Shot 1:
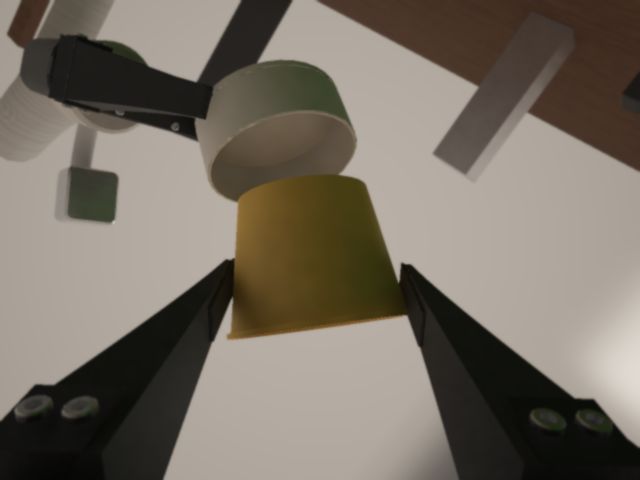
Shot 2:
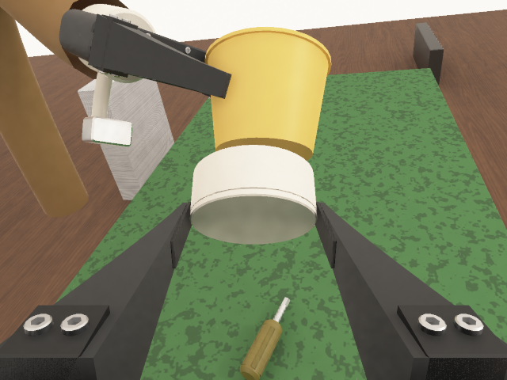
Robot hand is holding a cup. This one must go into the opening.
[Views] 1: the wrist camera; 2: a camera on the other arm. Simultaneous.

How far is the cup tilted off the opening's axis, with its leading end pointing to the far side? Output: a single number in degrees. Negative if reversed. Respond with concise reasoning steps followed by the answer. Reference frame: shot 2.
Leading end at (263, 154)
50 mm back along its center line: (267, 67)
If it were straight, that would be at (262, 82)
The difference has a component of 17.3 px to the near side
At about 1.27 px/mm, that's 17.3 / 1.27 = 13.6 mm
Its tail end leans asin(13.6 / 50) = 16° that way, so its leading end points to the far side
Answer: 16

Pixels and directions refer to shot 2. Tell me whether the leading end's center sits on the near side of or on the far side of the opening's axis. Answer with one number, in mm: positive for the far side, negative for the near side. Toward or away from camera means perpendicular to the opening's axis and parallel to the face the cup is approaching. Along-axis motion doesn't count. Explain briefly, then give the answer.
Shot 2: leading end at (263, 154), opening at (253, 178)
Shot 1: leading end at (302, 197), opening at (284, 164)
Let g be the gap along the axis, d the offset away from shot 2's camera, and s the offset to the right in shot 2
s ≈ 5.6 mm
In shot 2 it looks 12.8 mm out along the axis: 0.87 g - 0.49 d + 0.01 s = 12.8
In shot 1 it looks 2.9 mm across the axis (right is positive): 0.77 d + 0.64 s = 2.9
Solving: g = 14.1 mm, d = -0.9 mm
Answer: -0.9

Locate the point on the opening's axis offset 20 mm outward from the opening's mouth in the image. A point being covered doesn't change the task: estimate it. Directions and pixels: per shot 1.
(298, 206)

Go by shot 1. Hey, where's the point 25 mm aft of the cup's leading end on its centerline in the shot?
(311, 258)

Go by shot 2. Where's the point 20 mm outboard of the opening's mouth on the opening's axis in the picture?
(253, 145)

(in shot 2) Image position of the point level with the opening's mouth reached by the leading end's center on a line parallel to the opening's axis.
(264, 177)

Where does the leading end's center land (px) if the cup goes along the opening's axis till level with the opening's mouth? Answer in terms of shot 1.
(293, 168)

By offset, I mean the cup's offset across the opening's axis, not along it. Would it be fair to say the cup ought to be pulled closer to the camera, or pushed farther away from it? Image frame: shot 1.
pulled

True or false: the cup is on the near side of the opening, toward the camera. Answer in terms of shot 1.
False
